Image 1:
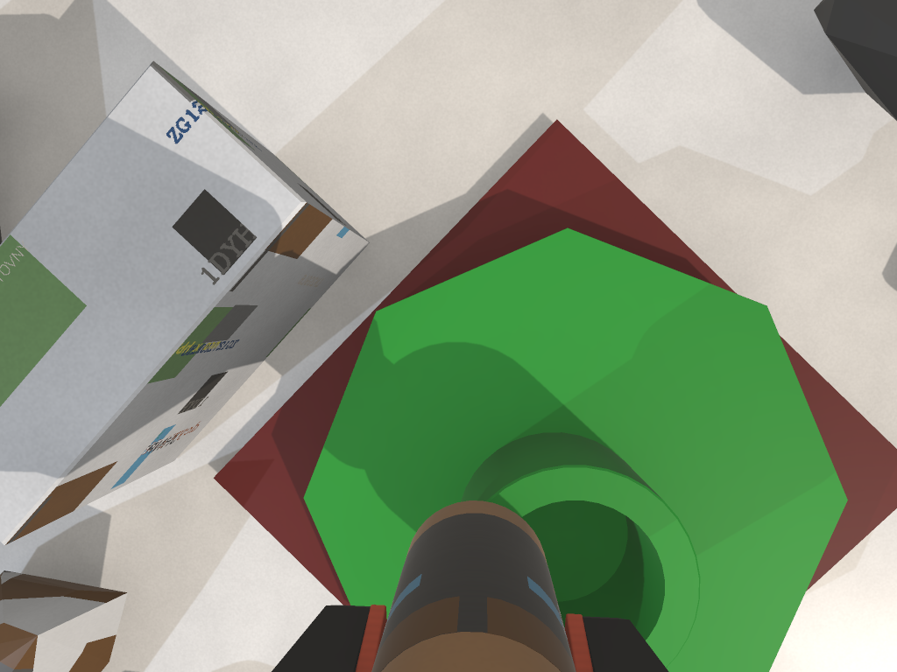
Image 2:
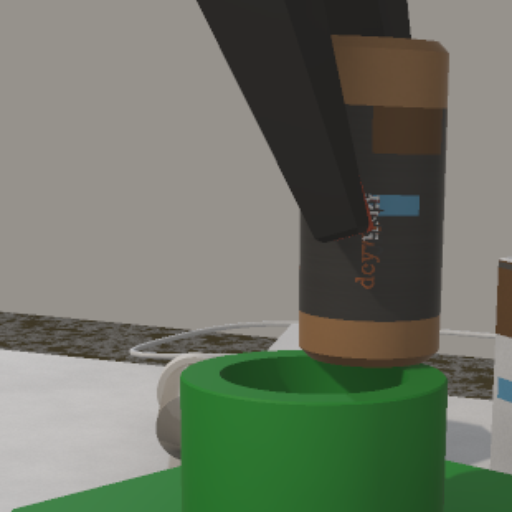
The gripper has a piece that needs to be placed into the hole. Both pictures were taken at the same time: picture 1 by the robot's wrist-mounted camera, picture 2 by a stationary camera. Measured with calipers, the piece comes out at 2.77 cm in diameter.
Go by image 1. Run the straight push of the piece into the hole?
No. Move the piece 18.7 mm right and 7.7 mm farther from the camera. Then slide it straight in.
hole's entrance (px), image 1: [575, 586]
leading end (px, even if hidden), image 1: [475, 565]
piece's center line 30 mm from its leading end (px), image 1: [474, 653]
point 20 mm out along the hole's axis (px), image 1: [596, 644]
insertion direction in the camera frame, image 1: [0.06, -0.05, 1.00]
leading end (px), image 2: [368, 356]
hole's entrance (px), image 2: [315, 374]
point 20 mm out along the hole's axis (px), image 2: [317, 266]
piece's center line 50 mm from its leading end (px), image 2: [375, 97]
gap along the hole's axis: 0.3 mm
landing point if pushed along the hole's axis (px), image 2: [368, 357]
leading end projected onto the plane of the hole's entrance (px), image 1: [475, 564]

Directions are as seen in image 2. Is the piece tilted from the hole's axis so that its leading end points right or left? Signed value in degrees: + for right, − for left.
0

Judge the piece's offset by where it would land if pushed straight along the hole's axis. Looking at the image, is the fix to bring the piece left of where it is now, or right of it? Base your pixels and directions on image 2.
The fix is to bring it left.

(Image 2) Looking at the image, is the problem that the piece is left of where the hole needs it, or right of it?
It's right of it.

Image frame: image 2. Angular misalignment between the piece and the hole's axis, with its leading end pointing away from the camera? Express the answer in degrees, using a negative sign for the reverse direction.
0
